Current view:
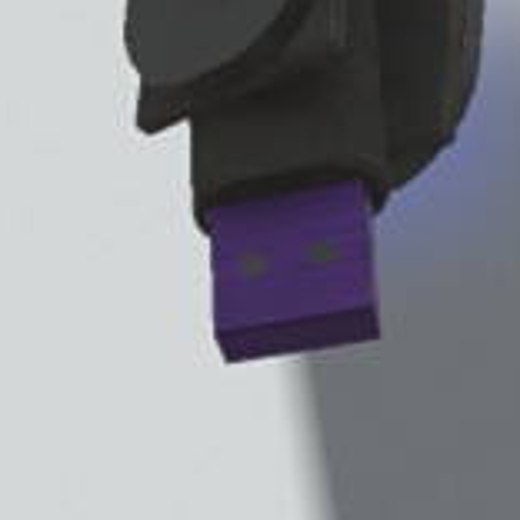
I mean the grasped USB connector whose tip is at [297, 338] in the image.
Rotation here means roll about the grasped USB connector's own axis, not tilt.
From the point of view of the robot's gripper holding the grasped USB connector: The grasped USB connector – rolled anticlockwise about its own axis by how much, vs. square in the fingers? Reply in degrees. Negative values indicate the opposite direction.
26
